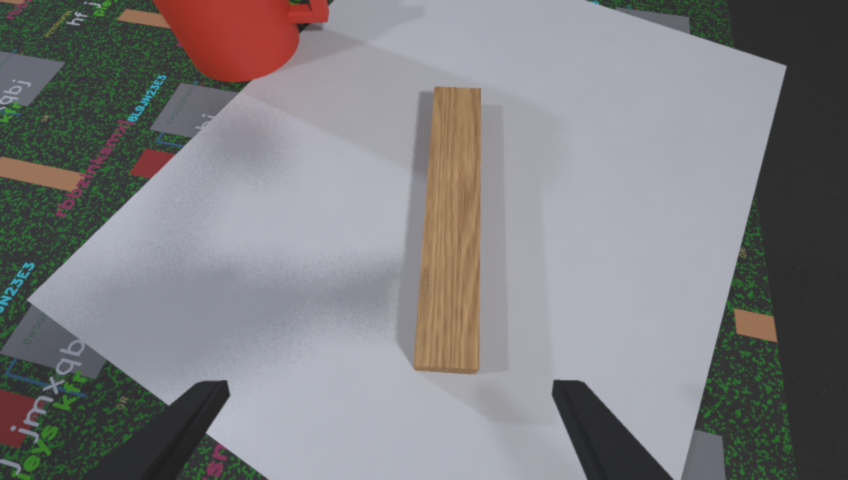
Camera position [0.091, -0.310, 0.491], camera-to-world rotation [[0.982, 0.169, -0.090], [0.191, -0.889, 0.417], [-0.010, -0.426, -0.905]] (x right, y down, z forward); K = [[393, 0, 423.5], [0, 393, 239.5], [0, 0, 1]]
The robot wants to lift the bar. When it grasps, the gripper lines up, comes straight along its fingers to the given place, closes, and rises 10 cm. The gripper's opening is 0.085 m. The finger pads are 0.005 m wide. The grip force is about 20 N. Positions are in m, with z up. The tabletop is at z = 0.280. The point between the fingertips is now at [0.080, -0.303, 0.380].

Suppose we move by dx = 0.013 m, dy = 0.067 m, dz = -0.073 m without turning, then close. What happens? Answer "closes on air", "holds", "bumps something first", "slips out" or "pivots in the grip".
closes on air
